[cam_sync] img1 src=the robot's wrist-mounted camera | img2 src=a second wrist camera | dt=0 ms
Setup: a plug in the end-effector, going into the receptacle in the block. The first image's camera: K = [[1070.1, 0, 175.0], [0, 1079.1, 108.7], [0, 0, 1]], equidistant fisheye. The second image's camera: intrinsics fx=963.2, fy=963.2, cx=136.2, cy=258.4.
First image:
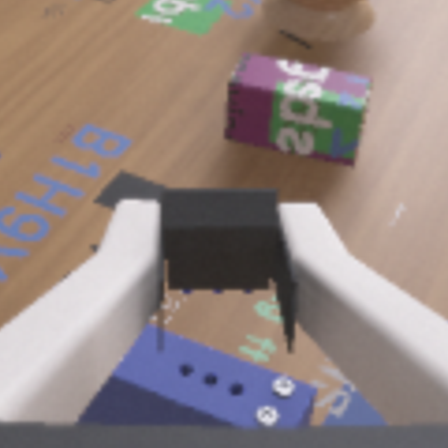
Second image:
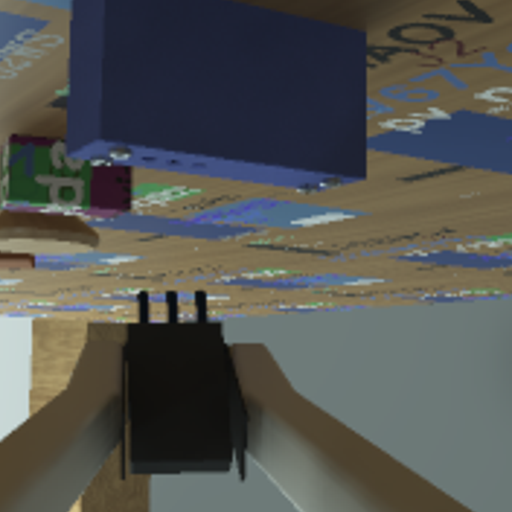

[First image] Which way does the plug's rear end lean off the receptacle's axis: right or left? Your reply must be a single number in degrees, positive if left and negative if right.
1
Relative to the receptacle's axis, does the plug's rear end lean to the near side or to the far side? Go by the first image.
Near side
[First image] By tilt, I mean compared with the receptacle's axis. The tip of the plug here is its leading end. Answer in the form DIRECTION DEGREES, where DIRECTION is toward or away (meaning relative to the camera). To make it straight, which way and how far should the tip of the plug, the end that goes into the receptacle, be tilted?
toward 24
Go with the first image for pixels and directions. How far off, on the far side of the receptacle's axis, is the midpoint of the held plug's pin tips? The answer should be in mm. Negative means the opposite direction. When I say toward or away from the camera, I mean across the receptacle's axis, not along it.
0
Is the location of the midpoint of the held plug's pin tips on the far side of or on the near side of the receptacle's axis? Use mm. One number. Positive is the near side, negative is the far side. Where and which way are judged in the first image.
0
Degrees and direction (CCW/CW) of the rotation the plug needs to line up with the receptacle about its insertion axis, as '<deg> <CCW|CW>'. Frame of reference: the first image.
26 CW
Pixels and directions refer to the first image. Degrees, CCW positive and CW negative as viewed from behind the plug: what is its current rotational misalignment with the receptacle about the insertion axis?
26°
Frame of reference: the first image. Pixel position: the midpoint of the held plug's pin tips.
(218, 288)
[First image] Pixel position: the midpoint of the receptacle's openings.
(210, 379)
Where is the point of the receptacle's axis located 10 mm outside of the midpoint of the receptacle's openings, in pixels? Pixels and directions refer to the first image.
(213, 342)
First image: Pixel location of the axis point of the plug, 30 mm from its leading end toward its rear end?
(220, 213)
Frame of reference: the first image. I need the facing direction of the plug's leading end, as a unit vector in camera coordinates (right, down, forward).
[0.02, 0.50, 0.86]
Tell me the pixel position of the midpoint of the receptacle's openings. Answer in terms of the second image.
(174, 162)
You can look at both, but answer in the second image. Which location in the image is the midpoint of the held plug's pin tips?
(171, 293)
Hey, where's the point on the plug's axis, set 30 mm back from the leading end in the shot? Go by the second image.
(180, 456)
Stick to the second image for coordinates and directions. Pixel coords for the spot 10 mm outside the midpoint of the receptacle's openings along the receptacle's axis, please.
(173, 217)
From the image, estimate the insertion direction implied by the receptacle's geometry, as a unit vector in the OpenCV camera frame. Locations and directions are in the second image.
[0.03, -0.99, 0.12]
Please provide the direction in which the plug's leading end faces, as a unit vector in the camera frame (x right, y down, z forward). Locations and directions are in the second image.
[-0.03, -0.86, 0.51]
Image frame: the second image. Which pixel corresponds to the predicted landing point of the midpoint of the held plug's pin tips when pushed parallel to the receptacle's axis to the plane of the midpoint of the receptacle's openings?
(174, 162)
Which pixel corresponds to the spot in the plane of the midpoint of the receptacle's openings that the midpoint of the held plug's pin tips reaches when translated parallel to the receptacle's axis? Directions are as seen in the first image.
(210, 379)
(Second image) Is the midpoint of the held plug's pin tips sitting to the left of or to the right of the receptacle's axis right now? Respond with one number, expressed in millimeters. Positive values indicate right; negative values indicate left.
0
